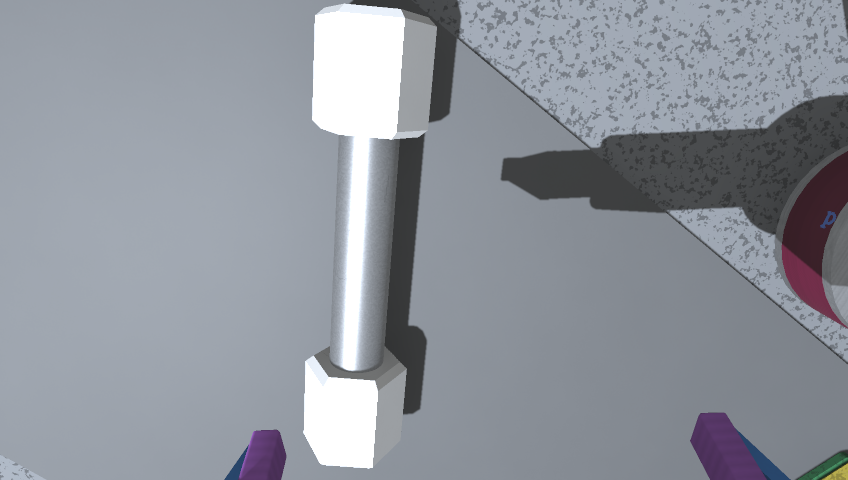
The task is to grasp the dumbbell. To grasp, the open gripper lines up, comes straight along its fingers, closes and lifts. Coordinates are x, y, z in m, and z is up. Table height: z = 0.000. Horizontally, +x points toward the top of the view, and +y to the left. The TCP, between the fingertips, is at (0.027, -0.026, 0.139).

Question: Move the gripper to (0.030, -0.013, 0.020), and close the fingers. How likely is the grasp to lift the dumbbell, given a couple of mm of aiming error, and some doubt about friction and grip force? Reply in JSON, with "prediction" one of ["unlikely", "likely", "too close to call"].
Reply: {"prediction": "too close to call"}
